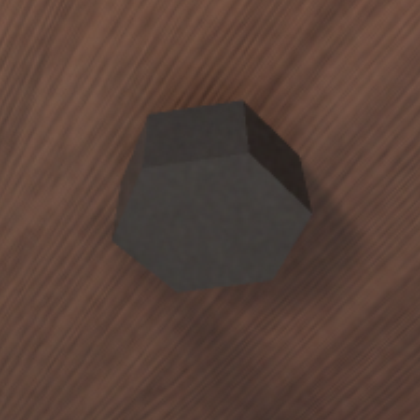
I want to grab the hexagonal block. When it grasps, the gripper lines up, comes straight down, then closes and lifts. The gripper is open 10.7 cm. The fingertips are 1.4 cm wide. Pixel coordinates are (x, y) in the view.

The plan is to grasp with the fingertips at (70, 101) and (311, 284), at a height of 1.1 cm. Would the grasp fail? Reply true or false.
false
